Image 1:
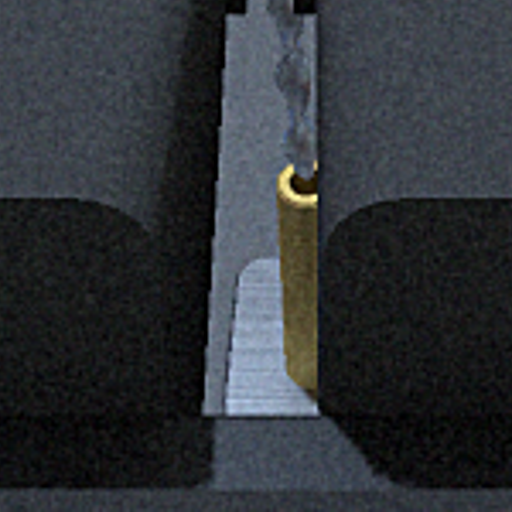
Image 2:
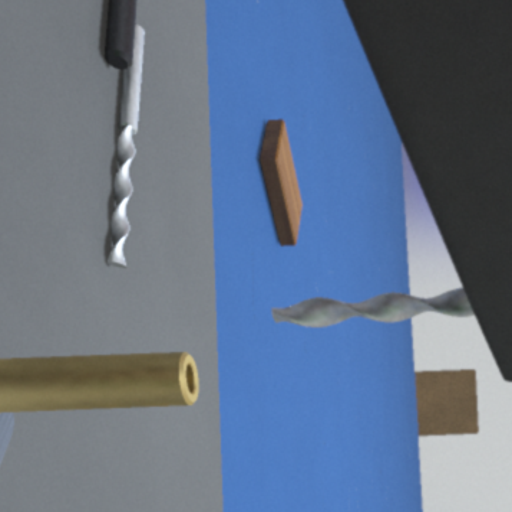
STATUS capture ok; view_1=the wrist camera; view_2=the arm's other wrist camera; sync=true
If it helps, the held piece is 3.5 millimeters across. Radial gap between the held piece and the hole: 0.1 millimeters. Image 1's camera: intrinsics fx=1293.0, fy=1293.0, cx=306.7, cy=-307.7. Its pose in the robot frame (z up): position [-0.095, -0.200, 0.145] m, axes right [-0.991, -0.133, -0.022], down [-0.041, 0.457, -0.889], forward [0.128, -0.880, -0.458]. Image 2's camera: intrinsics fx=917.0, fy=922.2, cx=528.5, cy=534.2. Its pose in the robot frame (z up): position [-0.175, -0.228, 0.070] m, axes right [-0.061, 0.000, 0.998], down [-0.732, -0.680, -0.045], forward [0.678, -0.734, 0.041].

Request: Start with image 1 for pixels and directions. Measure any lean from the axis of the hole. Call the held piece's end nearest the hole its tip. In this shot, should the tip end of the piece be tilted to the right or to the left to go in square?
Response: It should be tilted to the left.

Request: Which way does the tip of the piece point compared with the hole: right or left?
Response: Right

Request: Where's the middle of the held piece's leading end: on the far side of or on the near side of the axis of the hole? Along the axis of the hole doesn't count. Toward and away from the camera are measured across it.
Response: near side

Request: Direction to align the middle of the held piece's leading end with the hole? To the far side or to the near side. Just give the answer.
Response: far side

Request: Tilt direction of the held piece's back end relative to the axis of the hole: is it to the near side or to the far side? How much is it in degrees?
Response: 0 degrees

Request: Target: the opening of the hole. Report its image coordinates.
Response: (306, 181)

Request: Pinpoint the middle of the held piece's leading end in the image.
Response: (301, 167)

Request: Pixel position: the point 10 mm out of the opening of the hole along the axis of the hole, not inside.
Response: (304, 113)

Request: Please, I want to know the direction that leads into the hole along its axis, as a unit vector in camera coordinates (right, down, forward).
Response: [0.02, 0.89, 0.46]

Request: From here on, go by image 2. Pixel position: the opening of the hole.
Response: (191, 378)

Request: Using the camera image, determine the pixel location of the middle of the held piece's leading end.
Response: (274, 315)

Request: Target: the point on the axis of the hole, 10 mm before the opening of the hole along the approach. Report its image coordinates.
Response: (271, 375)

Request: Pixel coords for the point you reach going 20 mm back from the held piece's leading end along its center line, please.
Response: (443, 303)

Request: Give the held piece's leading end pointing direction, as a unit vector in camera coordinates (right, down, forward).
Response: [-0.99, 0.08, -0.07]

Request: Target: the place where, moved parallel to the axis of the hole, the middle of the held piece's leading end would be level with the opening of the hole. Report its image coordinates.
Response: (167, 319)

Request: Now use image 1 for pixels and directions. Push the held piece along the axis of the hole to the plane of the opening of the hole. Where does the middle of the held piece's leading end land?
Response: (304, 255)

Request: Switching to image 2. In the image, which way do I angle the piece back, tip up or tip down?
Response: Tip up

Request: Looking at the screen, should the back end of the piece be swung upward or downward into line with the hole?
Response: downward
